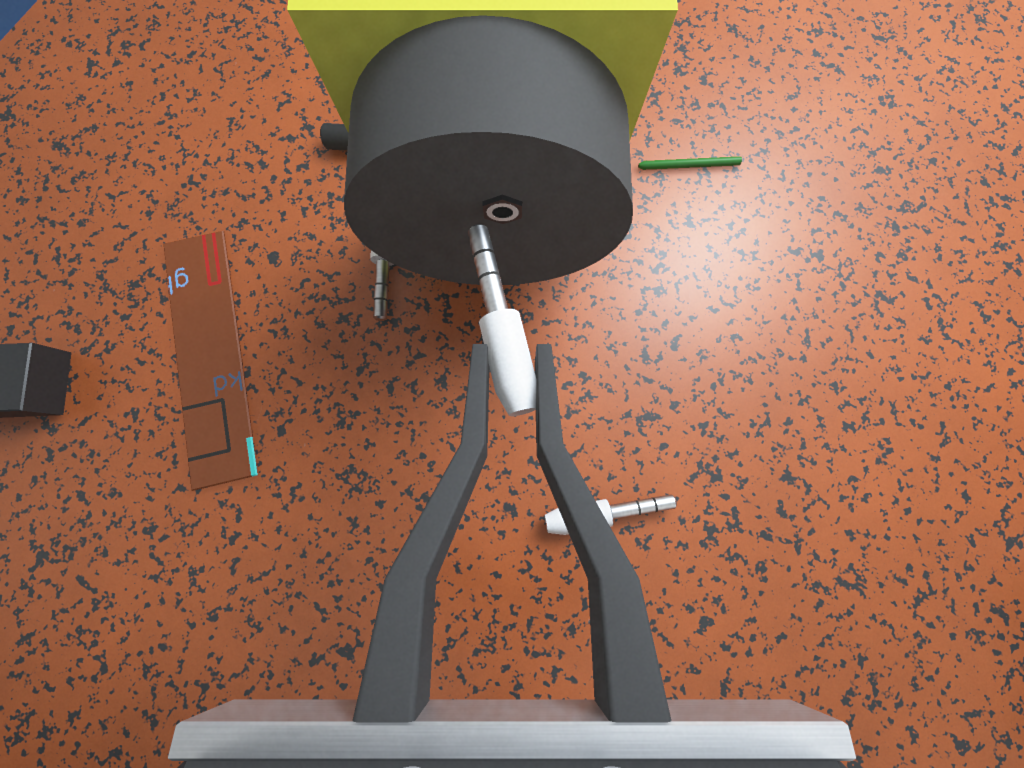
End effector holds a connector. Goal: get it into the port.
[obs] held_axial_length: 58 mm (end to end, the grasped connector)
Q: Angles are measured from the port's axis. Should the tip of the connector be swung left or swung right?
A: It should be swung right.

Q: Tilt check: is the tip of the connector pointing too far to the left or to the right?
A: left

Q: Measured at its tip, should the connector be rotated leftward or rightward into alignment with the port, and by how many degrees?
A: Rightward, 13°

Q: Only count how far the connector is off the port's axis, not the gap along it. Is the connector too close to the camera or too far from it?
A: Too close

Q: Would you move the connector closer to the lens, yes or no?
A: No

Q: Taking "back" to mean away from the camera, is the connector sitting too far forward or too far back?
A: too far forward

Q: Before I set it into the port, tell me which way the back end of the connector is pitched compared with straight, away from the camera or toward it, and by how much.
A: Toward the camera by 5°

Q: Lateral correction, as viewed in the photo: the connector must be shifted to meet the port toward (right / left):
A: Right

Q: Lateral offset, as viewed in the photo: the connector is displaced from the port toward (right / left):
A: Left
